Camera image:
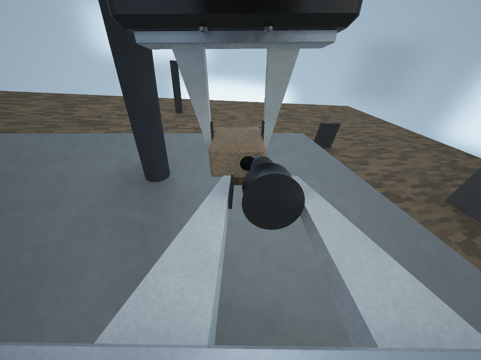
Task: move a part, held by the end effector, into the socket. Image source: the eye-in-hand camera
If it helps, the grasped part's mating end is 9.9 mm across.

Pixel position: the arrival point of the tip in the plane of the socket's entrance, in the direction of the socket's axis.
[259, 163]
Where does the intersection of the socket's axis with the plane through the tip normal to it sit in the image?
[248, 165]
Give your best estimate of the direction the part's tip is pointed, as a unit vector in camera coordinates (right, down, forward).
[0.01, -0.34, 0.94]
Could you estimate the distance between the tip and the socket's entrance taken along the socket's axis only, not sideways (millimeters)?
1.9 mm
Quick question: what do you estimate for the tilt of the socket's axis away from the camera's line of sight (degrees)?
26.2°
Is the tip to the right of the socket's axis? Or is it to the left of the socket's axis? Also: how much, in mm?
right, 7.0 mm
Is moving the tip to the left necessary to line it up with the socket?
yes
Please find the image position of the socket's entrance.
[248, 163]
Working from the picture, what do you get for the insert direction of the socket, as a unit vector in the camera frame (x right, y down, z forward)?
[-0.01, -0.52, 0.85]
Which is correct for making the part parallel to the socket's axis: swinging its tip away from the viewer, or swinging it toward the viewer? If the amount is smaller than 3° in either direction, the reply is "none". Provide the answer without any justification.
toward
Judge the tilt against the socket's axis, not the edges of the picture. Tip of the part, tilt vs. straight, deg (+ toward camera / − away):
-11.7°
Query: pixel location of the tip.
[259, 164]
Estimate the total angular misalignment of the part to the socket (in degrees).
11.7°
